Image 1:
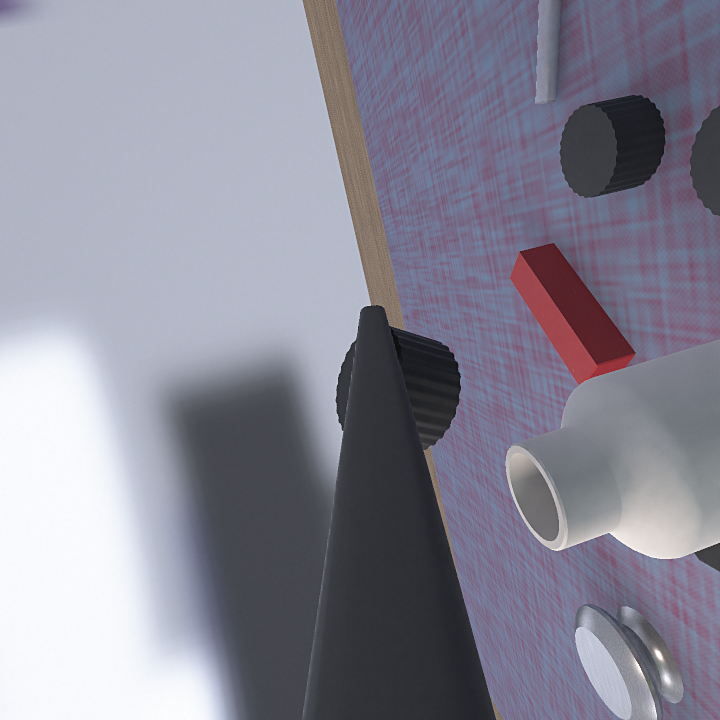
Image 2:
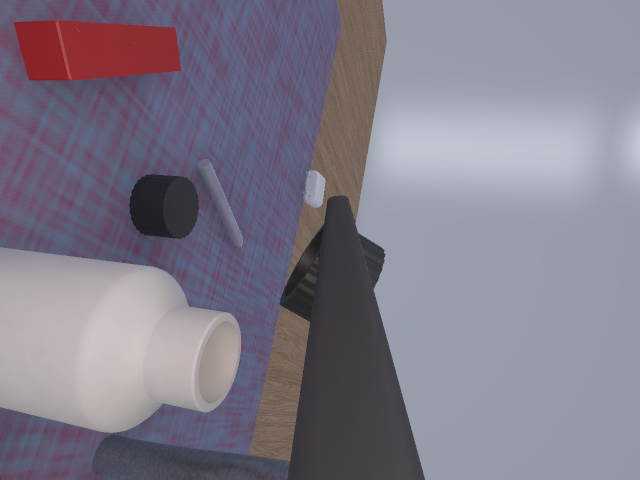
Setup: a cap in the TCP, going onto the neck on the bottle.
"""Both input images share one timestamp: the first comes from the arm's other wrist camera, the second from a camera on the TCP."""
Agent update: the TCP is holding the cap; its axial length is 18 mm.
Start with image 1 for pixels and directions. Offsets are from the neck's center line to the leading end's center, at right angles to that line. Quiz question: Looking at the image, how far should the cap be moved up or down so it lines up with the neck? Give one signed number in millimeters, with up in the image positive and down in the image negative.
-31.2 mm
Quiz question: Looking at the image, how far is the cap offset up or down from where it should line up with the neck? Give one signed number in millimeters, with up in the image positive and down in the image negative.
+31.2 mm
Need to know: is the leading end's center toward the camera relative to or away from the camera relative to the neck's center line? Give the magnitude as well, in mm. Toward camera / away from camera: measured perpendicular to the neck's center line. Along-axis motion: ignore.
away, 23.2 mm
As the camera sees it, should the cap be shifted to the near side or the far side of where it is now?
the near side
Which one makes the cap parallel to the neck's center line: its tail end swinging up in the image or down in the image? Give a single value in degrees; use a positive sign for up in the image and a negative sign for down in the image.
-20
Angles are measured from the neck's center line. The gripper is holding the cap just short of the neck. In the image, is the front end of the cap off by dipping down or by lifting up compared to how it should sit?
down
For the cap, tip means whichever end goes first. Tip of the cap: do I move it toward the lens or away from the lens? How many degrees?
Toward the lens, 29°
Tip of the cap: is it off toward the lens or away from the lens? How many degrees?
Away from the lens, 29°
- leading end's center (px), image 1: [421, 394]
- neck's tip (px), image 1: [532, 496]
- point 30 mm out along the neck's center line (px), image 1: [405, 538]
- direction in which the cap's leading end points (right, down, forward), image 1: [0.84, 0.22, 0.50]
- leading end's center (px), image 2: [305, 260]
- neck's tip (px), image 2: [220, 361]
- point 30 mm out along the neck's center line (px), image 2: [337, 382]
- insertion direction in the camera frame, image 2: [-0.96, -0.10, 0.26]
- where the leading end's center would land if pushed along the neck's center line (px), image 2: [273, 256]
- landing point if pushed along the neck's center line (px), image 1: [456, 384]
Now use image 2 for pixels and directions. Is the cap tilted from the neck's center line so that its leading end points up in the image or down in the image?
up
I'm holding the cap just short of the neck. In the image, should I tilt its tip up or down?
Down
